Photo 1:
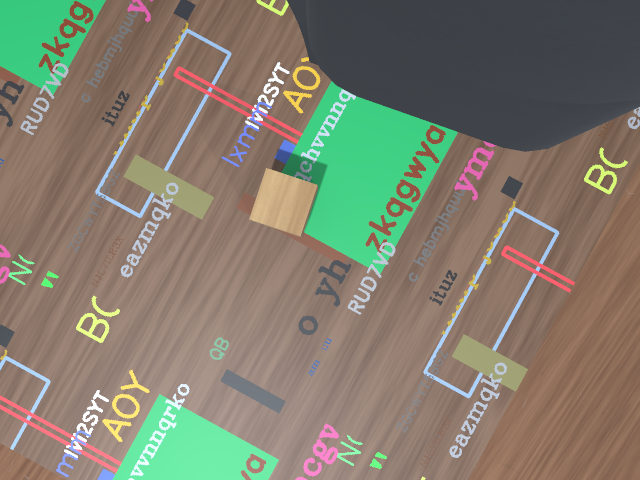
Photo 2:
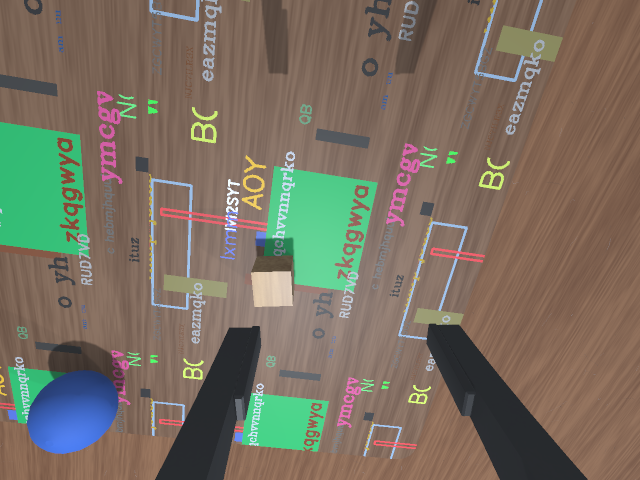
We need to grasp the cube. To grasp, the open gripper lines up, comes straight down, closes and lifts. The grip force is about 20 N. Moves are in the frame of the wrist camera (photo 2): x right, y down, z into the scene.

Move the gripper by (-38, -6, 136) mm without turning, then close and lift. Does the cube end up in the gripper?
Yes

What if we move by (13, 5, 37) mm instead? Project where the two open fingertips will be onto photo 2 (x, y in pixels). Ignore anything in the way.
(306, 324) and (430, 322)

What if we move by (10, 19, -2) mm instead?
(293, 397) and (462, 394)

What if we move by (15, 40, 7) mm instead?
(307, 448) and (463, 444)

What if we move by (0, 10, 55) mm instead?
(280, 324) and (391, 322)

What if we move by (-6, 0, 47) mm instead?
(265, 307) and (382, 305)

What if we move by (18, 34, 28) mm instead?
(318, 402) and (450, 400)

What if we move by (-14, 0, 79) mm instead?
(259, 295) and (356, 294)

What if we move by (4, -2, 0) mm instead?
(273, 329) and (439, 327)
